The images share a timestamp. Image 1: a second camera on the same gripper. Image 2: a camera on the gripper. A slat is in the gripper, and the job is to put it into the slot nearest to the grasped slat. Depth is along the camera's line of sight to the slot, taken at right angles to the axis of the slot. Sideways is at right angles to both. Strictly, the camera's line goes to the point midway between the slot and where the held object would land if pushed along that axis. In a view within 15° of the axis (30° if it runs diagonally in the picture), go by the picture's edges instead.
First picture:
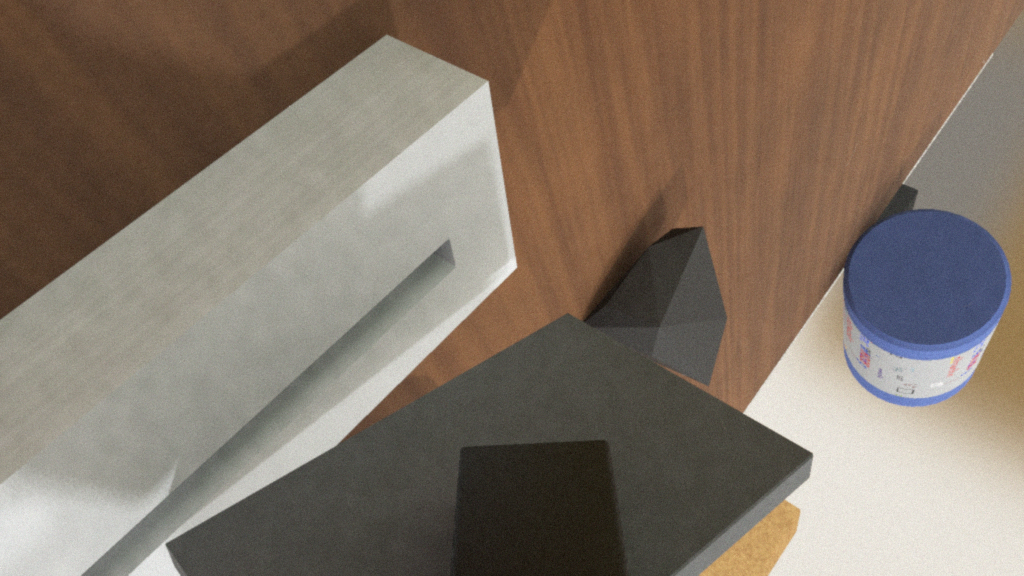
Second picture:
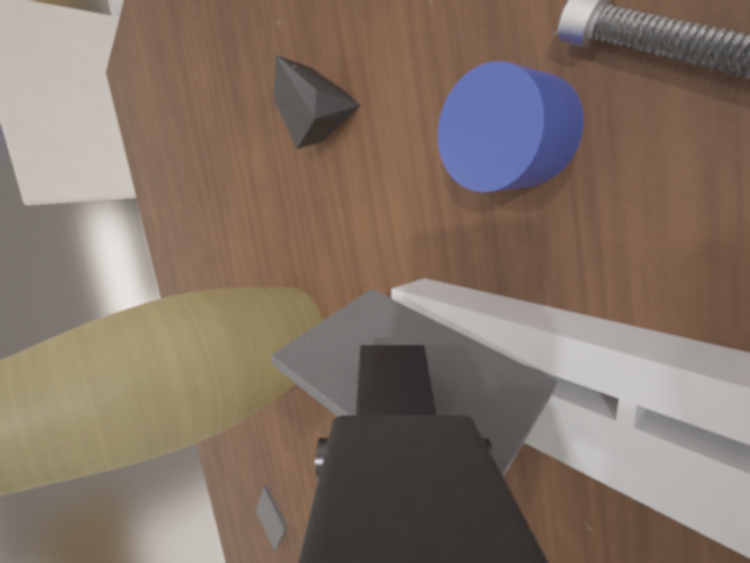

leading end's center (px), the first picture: (395, 422)
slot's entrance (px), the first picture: (275, 417)
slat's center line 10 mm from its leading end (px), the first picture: (449, 468)
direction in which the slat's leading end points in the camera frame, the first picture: [-0.65, -0.38, 0.66]
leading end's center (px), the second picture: (450, 332)
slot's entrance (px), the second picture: (495, 363)
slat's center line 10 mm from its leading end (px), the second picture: (428, 354)
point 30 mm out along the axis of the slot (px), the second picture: (414, 415)
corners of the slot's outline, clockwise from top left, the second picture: (415, 325), (619, 398), (615, 421), (415, 341)
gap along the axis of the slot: 6.2 mm
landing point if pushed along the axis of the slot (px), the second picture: (465, 325)
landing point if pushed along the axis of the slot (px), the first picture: (357, 394)
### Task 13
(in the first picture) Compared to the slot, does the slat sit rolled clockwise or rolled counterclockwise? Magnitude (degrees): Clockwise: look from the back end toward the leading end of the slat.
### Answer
clockwise, 14 degrees
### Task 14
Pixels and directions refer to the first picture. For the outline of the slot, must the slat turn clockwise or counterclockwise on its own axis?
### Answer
counterclockwise
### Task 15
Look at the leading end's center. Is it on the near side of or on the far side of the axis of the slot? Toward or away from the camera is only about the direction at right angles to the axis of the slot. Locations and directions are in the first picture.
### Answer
far side
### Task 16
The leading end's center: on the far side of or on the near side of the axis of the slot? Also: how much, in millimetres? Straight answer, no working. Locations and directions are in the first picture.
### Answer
far side, 9.7 mm
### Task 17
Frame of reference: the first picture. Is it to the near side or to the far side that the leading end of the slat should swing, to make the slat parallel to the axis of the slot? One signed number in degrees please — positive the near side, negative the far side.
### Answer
+13
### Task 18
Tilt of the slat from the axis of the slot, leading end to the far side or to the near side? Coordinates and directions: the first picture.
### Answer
far side
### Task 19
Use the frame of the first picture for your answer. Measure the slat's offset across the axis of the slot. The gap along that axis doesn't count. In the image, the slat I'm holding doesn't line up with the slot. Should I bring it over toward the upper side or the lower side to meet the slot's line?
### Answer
lower
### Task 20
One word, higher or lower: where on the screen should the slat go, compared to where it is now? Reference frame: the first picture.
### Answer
lower
